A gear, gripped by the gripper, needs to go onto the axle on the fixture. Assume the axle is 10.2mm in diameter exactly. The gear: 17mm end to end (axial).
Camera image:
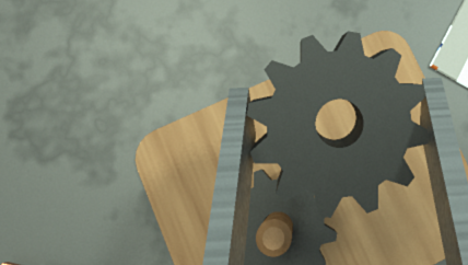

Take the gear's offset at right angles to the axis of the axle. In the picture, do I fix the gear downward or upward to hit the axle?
Fix it downward in the picture.
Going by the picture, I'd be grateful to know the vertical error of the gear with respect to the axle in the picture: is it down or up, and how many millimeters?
Up, 31 mm
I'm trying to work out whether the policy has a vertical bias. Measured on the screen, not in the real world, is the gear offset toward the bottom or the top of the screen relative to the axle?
Top
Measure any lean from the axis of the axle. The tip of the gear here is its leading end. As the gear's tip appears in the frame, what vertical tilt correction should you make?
Tip tilted down
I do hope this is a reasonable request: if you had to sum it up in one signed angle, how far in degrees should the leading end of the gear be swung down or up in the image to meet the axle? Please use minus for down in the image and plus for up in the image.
-9°
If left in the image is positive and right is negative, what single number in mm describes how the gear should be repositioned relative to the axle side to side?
+15 mm
